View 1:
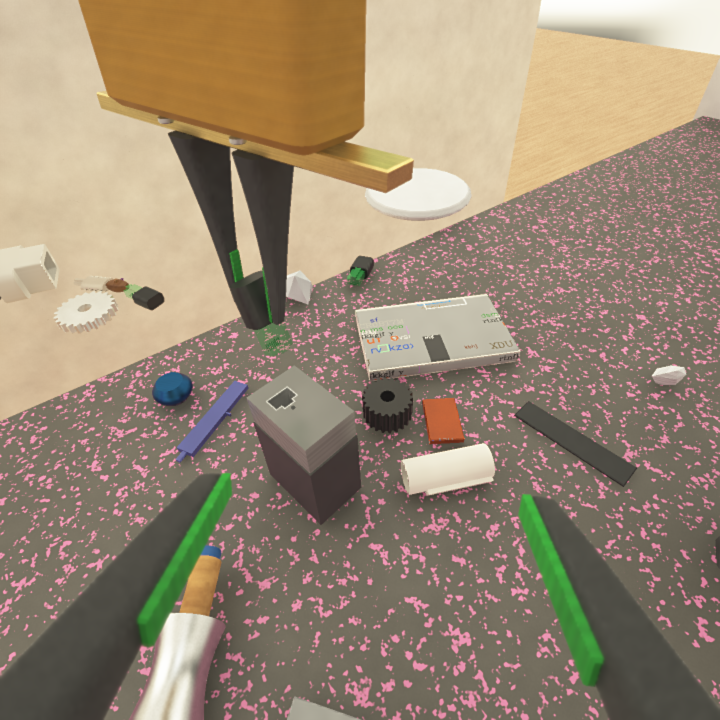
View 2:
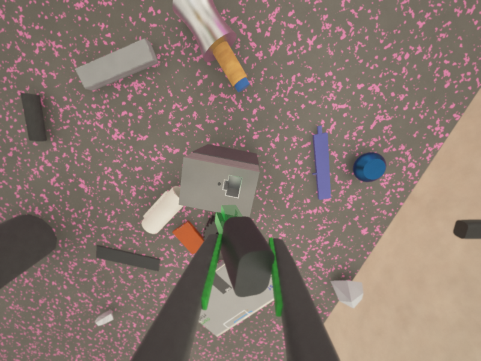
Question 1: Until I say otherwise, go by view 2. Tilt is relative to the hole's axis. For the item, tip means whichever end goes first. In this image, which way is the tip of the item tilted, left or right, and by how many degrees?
Left, 21 degrees
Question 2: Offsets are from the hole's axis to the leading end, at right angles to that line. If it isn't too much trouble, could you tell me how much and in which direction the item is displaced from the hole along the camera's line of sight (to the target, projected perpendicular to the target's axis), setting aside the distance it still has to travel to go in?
5 mm away from the camera
